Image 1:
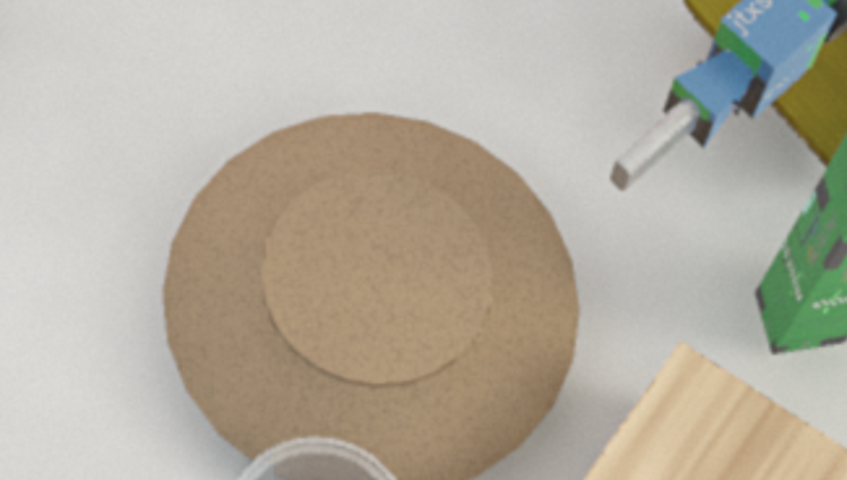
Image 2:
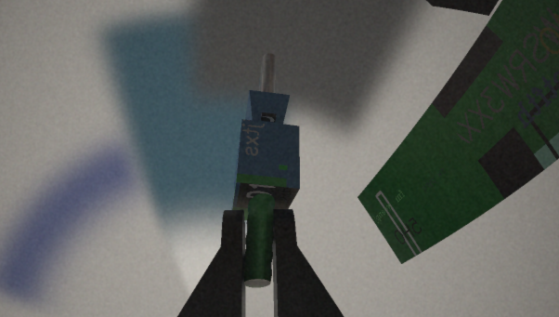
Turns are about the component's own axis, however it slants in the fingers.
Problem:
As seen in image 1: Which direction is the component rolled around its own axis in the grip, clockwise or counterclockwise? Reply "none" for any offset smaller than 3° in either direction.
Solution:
counterclockwise

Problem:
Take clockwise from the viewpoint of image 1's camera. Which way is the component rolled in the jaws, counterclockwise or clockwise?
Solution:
counterclockwise

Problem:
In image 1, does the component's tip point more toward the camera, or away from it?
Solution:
toward

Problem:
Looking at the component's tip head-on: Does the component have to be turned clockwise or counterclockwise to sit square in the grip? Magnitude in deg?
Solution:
7° clockwise
